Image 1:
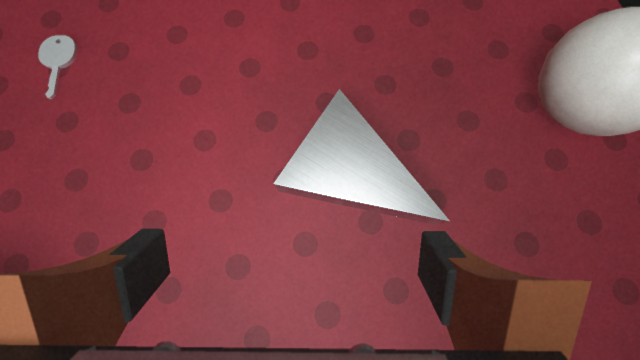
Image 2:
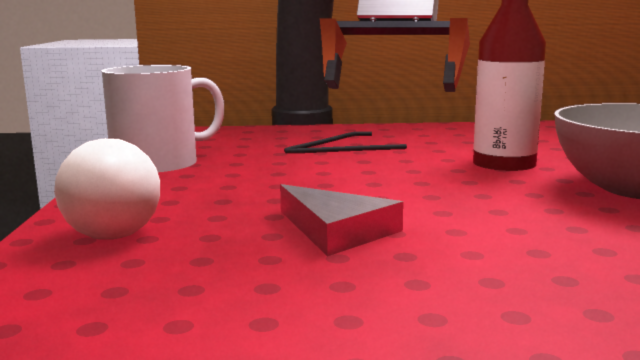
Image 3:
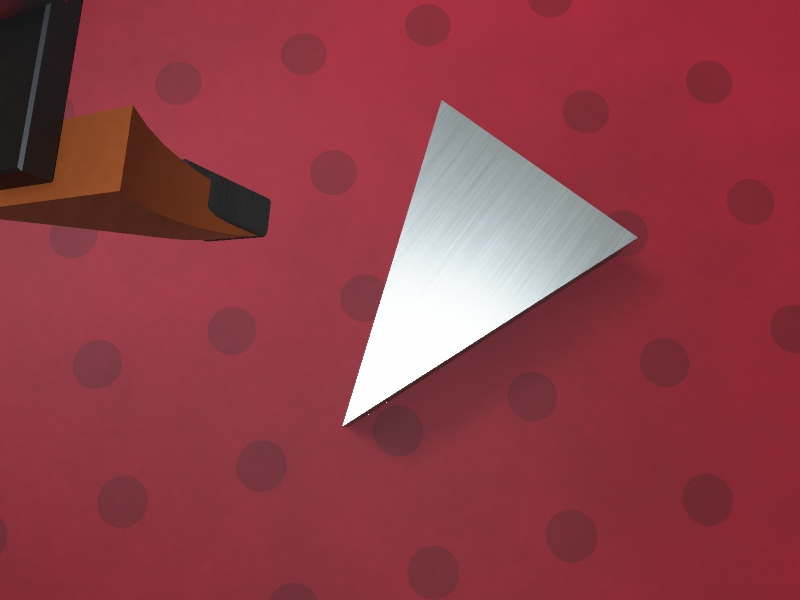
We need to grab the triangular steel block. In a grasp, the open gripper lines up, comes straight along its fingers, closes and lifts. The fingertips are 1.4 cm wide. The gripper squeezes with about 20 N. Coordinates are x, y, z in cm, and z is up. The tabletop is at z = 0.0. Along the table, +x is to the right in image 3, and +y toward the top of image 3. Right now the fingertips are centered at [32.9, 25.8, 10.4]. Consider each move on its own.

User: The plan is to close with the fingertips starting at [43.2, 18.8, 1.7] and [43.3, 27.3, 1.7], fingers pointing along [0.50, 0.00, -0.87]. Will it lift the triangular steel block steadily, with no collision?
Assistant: No

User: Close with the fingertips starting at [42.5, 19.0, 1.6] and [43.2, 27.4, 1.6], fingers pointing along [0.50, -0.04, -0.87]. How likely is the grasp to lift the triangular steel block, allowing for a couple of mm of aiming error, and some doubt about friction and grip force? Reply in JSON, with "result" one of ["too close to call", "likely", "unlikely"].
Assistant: {"result": "unlikely"}

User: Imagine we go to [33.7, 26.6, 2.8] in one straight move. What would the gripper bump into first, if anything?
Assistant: Nothing
